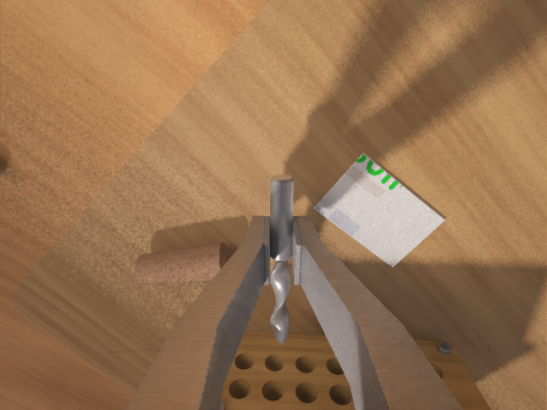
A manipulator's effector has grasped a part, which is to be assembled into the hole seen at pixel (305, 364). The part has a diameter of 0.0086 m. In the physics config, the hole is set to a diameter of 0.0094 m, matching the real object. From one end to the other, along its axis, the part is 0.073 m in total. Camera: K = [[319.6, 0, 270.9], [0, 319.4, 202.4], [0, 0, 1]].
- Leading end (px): [279, 335]
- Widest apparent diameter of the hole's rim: 21 px
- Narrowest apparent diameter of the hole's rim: 17 px
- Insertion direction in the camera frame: [0.00, 0.93, 0.37]
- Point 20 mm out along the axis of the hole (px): [307, 330]
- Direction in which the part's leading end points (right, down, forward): [0.00, 0.93, 0.37]
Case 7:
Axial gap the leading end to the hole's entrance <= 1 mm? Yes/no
No
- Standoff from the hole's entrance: 17 mm
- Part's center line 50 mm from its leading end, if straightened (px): [280, 234]
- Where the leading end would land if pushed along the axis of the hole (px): [279, 364]
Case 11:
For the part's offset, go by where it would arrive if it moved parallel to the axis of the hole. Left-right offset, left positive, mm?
12 mm
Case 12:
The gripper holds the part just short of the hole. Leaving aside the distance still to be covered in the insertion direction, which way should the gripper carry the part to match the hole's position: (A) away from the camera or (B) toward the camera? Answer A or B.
A
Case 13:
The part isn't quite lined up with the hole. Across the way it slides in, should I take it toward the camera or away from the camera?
away
